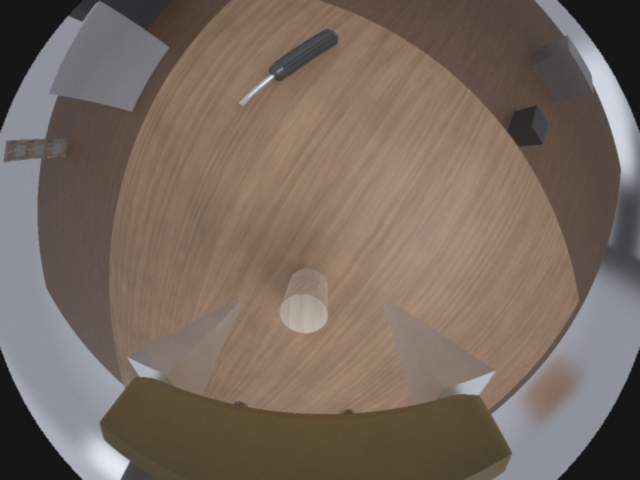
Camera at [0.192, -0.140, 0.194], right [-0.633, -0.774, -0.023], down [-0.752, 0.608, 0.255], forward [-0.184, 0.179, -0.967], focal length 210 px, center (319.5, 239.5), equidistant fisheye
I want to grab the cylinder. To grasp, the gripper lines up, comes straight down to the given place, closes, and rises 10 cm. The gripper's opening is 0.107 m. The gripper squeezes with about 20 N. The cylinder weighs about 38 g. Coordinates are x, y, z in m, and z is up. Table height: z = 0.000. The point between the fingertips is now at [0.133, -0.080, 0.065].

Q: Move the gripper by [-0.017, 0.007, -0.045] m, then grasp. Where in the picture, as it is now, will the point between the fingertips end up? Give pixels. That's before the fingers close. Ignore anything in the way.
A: [320, 295]

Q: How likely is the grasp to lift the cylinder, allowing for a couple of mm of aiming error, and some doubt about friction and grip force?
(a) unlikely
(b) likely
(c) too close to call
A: b
